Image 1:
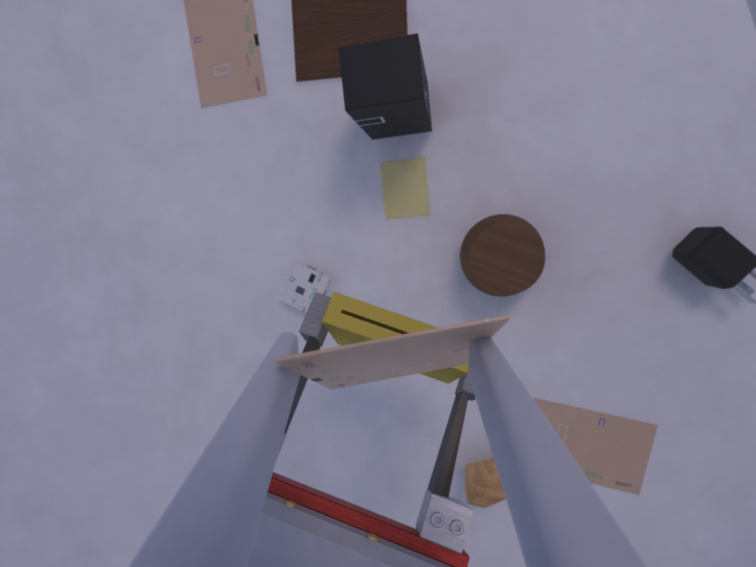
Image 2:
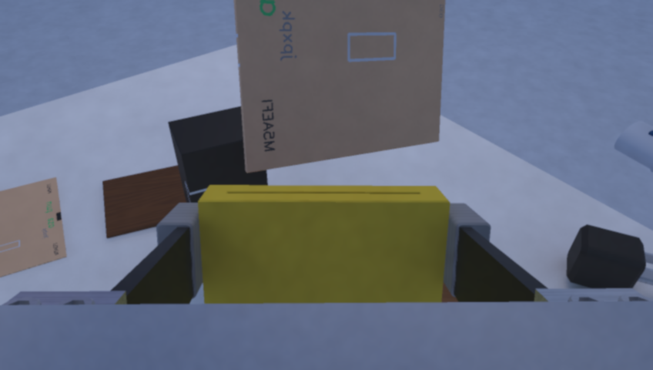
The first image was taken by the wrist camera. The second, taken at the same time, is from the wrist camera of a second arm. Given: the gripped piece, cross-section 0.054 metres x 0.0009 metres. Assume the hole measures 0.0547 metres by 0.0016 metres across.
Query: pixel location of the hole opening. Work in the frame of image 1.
(398, 331)
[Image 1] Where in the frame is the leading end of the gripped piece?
(397, 376)
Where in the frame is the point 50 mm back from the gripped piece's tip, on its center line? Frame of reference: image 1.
(395, 359)
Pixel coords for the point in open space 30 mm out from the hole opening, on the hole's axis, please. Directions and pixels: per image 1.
(400, 316)
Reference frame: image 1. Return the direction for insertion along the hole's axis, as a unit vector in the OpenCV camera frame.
[0.02, 0.28, 0.96]
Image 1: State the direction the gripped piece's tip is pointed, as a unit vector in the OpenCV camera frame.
[0.05, 0.29, 0.96]
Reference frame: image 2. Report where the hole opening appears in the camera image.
(324, 192)
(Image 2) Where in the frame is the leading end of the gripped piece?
(353, 155)
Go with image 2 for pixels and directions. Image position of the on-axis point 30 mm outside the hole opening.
(325, 84)
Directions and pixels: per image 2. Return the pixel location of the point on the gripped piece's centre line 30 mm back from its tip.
(352, 21)
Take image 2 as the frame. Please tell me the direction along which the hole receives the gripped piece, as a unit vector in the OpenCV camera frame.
[-0.01, 0.96, 0.28]
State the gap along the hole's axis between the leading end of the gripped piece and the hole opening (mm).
15.5 mm
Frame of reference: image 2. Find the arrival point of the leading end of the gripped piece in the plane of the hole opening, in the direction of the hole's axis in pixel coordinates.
(351, 217)
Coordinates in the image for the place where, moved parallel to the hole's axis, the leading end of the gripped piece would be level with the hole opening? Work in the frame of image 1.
(396, 379)
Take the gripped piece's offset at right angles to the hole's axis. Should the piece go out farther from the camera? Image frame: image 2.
Yes
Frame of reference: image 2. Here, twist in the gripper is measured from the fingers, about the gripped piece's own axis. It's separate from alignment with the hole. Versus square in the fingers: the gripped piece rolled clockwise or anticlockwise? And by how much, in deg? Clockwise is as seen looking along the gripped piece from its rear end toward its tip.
Anticlockwise, 10°
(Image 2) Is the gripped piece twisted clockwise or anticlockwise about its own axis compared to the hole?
Anticlockwise
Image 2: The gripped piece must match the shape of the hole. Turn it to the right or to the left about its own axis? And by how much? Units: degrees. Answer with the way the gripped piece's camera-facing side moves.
Left, 30°
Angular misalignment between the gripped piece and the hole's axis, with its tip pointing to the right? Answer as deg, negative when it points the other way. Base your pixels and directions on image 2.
+2
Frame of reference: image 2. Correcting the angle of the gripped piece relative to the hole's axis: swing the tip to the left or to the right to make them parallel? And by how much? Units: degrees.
Left, 2°
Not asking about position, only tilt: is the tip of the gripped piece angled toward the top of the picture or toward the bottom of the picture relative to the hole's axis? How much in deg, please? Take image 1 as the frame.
Down, 1°
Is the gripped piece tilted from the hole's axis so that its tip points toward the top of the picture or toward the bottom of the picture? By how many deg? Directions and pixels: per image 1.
Down, 1°
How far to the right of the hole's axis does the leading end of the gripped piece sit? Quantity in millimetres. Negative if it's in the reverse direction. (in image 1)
-1.1
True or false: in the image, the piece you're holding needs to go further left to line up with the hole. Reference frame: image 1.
False
